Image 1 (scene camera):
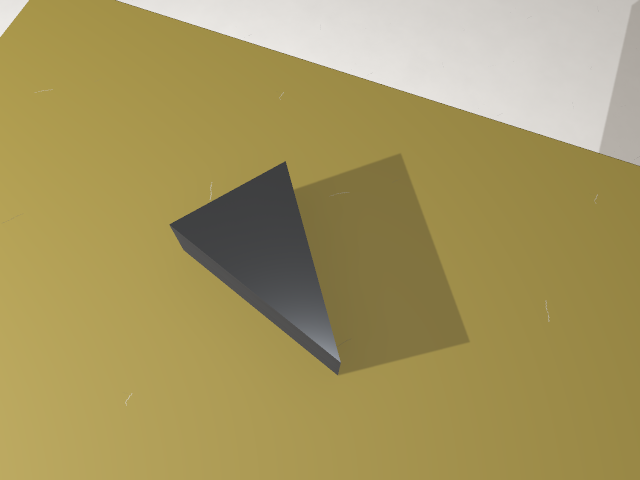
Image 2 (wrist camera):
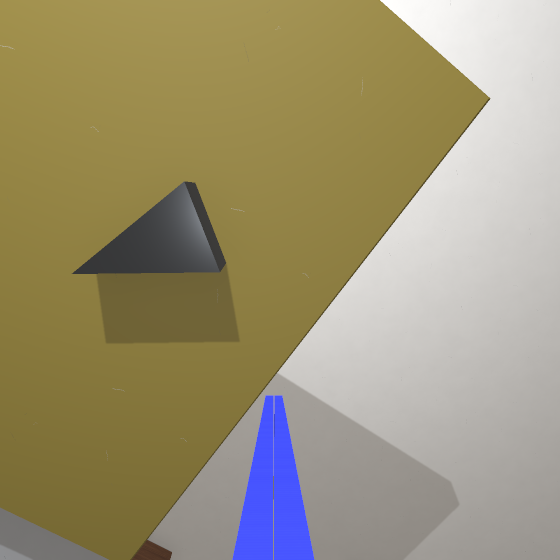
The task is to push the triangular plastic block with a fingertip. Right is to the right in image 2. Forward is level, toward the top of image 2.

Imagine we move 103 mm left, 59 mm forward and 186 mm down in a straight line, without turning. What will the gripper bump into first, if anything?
The triangular plastic block
